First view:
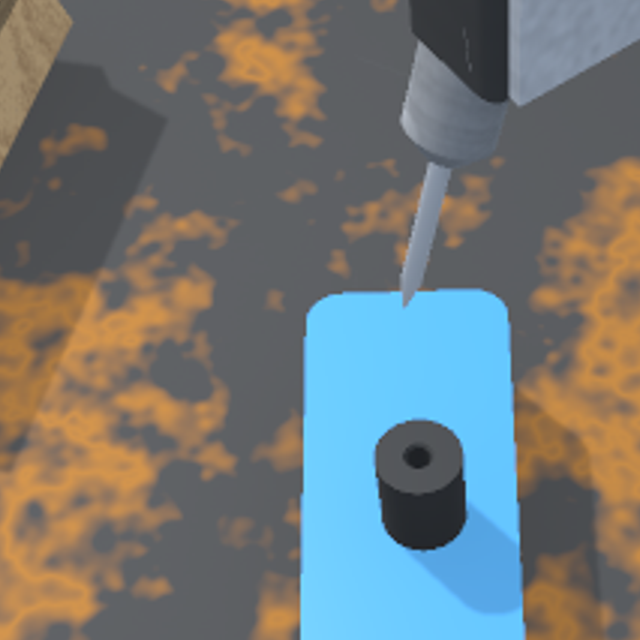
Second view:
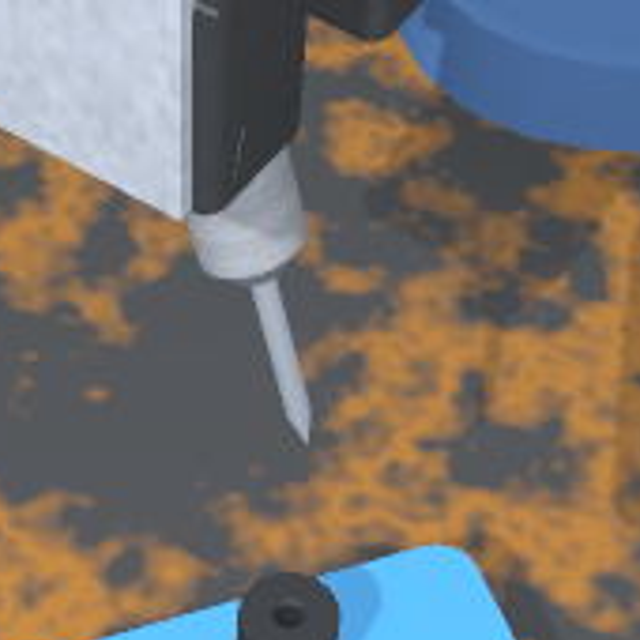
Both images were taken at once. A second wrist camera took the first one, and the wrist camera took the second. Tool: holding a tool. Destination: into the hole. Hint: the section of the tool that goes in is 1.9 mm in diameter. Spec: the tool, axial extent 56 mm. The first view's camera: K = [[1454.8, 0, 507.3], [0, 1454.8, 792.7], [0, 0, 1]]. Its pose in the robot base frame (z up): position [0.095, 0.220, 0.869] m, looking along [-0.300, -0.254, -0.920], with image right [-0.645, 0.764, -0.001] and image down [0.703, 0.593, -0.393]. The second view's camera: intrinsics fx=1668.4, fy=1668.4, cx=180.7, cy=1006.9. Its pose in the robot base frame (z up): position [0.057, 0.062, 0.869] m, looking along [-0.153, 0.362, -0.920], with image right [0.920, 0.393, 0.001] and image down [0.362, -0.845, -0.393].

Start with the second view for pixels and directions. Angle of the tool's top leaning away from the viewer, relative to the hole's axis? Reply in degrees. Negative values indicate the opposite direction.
10

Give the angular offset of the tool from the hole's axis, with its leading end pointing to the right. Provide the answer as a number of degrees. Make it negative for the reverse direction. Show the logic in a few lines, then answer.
Leading end at (307, 442)
20 mm back along its center line: (243, 211)
If it were straight, that would be at (327, 238)
The difference has a component of 86.7 px to the left
At about 14.33 px/mm, that's 86.7 / 14.33 = 6.1 mm
Its top leans asin(6.1 / 20) = 18° that way, so its leading end points to the right
=> 18
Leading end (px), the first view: (404, 307)
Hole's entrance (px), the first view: (418, 456)
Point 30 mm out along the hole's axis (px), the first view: (398, 246)
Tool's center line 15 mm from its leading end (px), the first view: (442, 158)
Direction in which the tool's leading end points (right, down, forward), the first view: [-0.27, 0.57, 0.78]
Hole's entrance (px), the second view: (289, 613)
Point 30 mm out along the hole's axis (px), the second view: (313, 372)
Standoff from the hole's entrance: 22.5 mm
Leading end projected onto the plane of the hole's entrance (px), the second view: (289, 614)
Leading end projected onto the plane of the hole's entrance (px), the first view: (418, 456)

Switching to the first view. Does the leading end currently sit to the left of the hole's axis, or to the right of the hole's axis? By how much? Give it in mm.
0.0 mm
